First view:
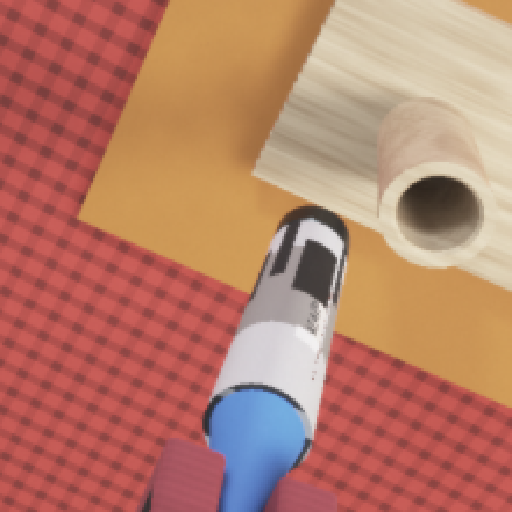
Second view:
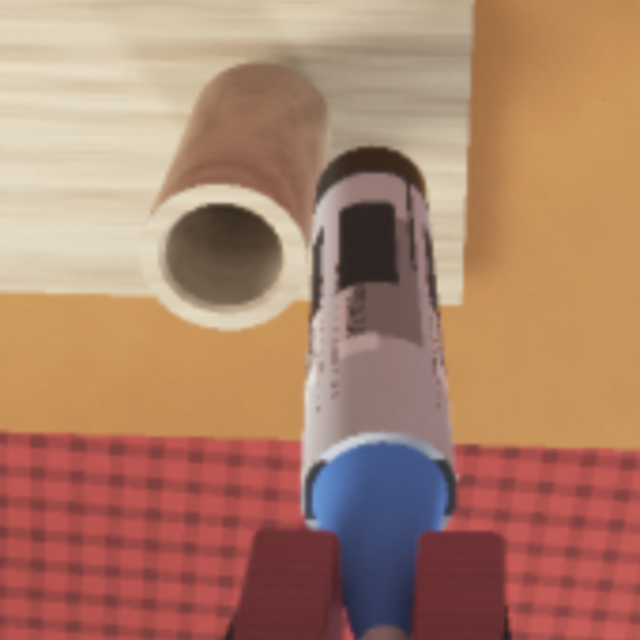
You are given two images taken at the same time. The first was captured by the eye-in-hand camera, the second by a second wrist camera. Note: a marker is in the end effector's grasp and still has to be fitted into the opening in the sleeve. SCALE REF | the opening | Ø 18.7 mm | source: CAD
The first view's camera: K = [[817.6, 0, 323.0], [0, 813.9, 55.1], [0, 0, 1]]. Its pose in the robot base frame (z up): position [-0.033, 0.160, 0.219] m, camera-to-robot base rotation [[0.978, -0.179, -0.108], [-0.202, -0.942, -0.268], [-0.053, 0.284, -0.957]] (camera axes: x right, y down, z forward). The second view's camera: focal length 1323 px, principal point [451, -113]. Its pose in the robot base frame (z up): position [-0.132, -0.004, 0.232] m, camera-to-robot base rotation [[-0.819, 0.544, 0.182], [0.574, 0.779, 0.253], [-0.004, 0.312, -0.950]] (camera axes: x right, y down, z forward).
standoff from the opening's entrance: 4.2 mm
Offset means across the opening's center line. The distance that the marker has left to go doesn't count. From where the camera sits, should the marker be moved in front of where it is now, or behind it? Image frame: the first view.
in front
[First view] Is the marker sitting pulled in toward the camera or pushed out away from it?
Pushed out away from the camera, 2.9 mm.
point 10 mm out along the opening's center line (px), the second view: [212, 297]
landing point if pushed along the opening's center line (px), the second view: [373, 177]
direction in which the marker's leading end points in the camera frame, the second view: [-0.07, -0.31, 0.95]
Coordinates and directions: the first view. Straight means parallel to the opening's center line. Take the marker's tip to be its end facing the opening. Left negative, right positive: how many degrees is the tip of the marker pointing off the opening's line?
4°
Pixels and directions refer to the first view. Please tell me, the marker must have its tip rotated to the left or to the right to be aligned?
To the left.
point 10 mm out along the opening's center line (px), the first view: [441, 238]
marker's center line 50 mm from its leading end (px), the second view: [377, 423]
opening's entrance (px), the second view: [223, 258]
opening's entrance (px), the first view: [437, 215]
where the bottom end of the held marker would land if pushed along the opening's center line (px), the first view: [314, 228]
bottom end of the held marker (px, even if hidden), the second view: [371, 192]
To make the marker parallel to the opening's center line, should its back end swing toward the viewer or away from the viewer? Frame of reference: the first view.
away
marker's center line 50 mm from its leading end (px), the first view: [271, 383]
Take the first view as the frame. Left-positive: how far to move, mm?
-27.5 mm
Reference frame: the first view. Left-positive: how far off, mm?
27.5 mm
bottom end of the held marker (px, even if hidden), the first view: [313, 237]
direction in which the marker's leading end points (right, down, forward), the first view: [0.12, -0.26, 0.96]
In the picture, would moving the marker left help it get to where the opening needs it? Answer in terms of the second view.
Yes
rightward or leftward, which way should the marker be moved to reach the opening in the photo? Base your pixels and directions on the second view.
leftward
